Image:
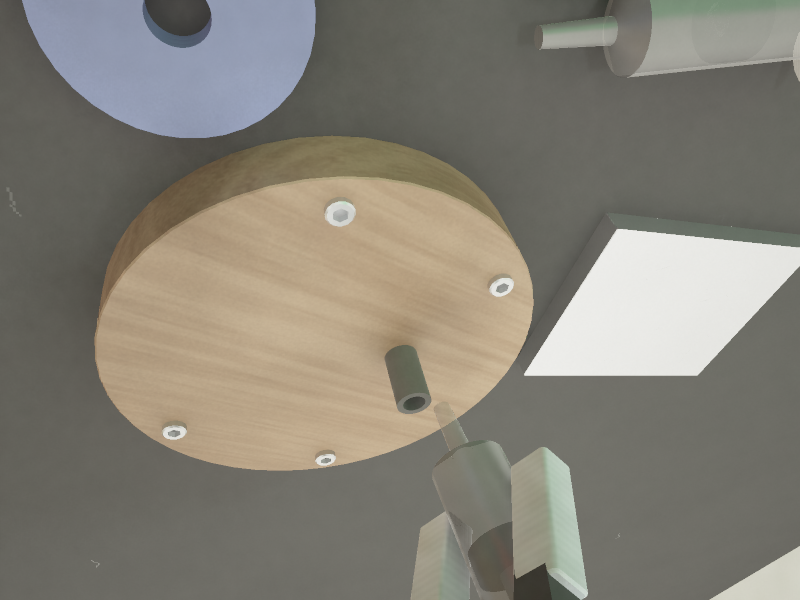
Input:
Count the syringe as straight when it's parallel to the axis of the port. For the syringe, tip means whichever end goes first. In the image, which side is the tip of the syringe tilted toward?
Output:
Left
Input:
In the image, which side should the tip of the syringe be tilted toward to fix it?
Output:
Right
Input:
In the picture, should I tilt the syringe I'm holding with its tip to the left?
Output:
No
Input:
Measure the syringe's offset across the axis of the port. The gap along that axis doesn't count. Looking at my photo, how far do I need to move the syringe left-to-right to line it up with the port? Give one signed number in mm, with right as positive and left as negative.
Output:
-6.0 mm
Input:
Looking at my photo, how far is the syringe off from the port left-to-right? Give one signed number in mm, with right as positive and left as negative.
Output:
+6.0 mm
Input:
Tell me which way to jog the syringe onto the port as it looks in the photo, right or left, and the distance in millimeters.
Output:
Left, 6.0 millimeters
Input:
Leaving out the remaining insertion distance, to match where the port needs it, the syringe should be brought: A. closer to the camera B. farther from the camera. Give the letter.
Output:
A
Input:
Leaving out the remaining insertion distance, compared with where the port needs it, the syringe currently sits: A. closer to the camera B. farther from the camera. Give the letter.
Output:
B
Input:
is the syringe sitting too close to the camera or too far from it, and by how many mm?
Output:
too far from the camera, 1.8 mm
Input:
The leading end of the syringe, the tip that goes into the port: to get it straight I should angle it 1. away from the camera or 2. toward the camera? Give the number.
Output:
2
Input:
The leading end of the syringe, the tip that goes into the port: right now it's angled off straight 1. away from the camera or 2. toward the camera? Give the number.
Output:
1
